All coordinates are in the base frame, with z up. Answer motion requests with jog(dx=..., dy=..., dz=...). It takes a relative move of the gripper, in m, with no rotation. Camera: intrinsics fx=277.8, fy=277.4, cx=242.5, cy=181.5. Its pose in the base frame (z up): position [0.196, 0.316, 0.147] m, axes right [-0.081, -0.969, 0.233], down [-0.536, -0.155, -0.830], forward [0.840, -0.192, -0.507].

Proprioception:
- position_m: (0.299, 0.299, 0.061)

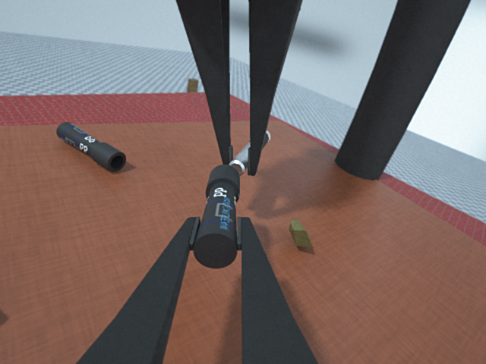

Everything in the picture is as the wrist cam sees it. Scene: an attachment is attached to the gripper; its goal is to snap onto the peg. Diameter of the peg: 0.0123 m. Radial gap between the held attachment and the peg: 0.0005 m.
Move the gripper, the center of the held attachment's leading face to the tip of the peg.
jog(dx=0.015, dy=-0.008, dz=0.000)
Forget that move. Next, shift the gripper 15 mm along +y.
jog(dx=0.000, dy=0.015, dz=0.000)
